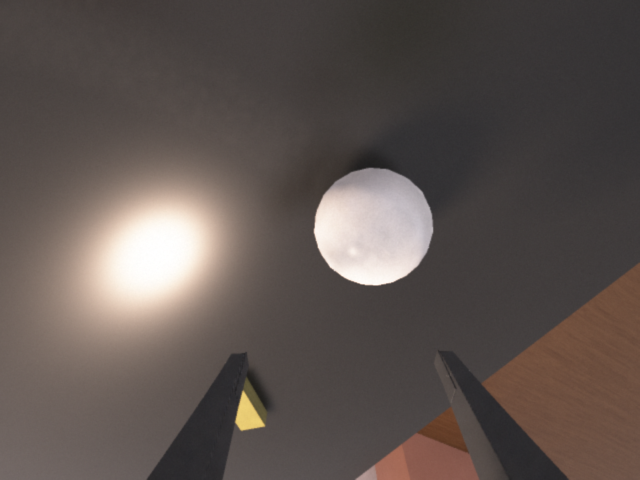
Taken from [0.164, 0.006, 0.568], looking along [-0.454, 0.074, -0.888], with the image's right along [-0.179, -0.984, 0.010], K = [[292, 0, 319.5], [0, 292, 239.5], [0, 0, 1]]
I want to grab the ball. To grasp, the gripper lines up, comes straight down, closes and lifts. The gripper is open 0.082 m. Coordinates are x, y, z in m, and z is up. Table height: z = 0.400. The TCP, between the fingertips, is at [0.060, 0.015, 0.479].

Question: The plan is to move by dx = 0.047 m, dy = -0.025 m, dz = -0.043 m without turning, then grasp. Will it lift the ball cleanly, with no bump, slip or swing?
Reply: Yes
